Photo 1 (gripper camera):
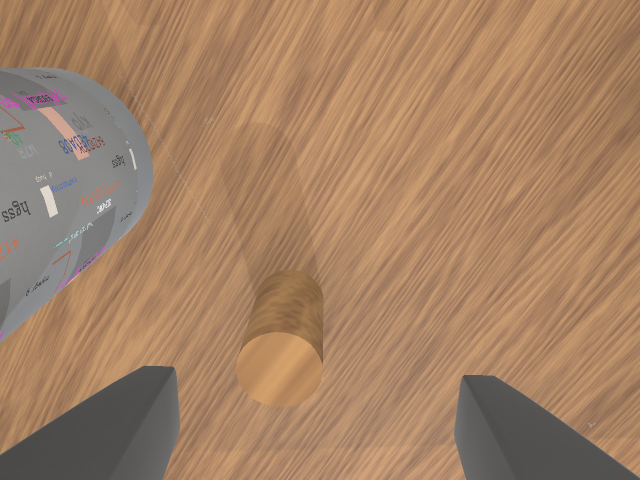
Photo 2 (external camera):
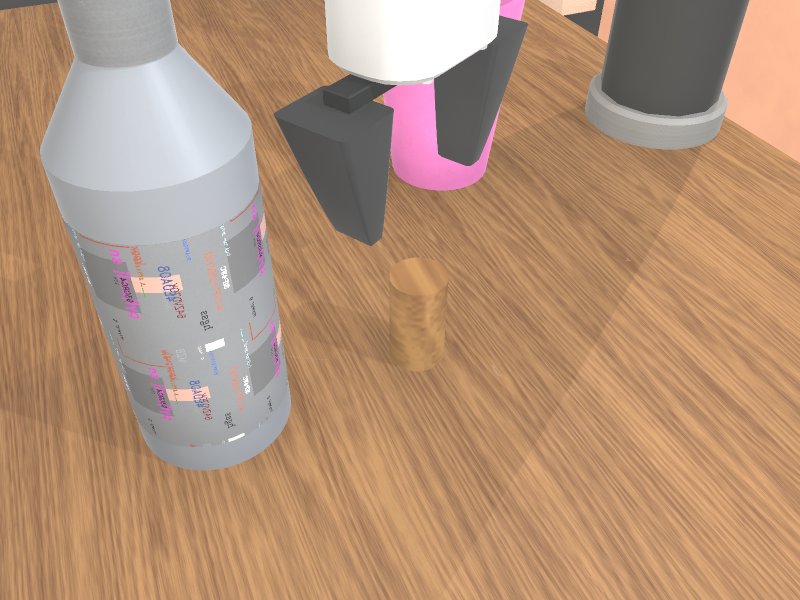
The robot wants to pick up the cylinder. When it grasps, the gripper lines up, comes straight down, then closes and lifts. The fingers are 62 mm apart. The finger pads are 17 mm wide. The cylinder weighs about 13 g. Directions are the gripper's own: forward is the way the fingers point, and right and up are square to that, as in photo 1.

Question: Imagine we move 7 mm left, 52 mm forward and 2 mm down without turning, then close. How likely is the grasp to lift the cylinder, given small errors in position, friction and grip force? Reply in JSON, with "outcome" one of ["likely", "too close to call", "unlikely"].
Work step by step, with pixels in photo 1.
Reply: Open fingertips: [201, 302] and [395, 307]
Their height above the table: 23 mm
Way in: clear.
The fingers overlap it by 22 mm from their tips.
Width at the pads: 24 mm
Once gripped, the pads press on it head-on.
Weight: about 13 g
Center of mass: [285, 331], 8 mm horizontally from the middle of where it's gripped
The pads can hold that.
Answer: {"outcome": "likely"}
